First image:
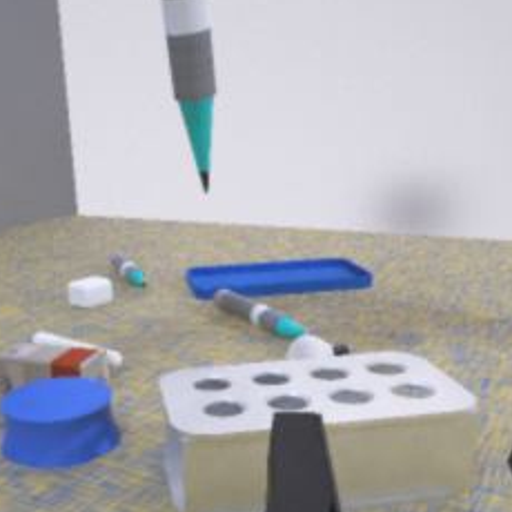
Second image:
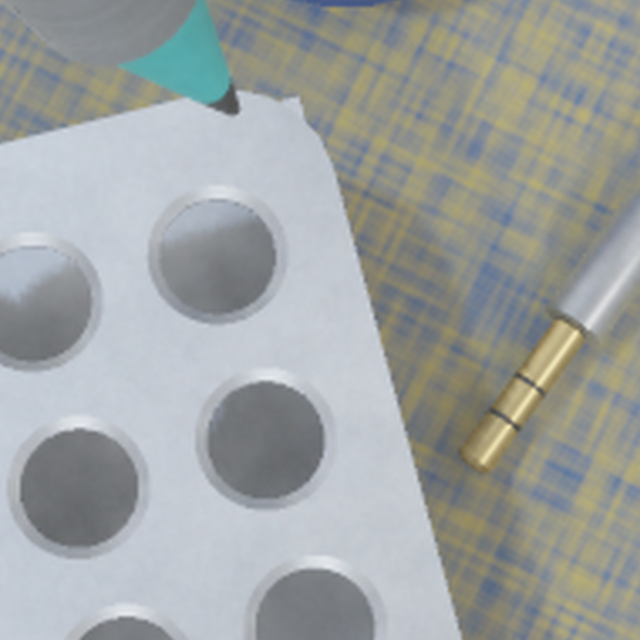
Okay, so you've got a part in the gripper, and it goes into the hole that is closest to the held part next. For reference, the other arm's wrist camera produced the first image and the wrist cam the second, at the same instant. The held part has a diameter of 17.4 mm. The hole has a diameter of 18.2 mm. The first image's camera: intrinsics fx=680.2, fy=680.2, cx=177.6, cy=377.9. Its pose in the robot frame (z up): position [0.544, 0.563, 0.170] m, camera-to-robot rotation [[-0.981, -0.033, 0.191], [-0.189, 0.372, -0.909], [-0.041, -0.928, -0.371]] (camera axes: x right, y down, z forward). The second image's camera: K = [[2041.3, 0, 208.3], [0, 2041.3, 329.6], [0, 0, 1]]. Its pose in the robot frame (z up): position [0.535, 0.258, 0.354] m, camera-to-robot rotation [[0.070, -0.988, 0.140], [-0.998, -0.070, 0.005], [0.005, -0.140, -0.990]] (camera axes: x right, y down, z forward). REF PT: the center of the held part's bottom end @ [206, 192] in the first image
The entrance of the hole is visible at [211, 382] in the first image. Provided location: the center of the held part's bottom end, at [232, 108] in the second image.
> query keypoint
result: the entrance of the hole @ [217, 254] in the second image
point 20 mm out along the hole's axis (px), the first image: [210, 343]
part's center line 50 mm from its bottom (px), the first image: [192, 72]
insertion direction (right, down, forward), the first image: [0.04, 0.93, 0.37]
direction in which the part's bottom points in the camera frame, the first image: [0.13, 0.78, 0.61]
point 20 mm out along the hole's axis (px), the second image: [219, 230]
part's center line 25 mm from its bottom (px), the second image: [165, 34]
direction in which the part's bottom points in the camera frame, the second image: [0.28, 0.20, 0.94]
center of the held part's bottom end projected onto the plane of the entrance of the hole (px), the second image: [223, 252]
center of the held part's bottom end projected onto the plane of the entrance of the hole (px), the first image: [211, 381]
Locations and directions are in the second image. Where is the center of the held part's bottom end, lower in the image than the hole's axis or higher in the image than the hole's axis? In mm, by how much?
higher, 0.3 mm
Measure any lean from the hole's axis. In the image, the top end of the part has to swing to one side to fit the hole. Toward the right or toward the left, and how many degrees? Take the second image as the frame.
Toward the right, 16°
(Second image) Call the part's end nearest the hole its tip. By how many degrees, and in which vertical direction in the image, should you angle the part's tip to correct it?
4° up
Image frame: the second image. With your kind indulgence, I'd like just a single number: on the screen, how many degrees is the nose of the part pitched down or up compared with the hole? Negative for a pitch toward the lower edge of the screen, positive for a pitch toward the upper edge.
-4°
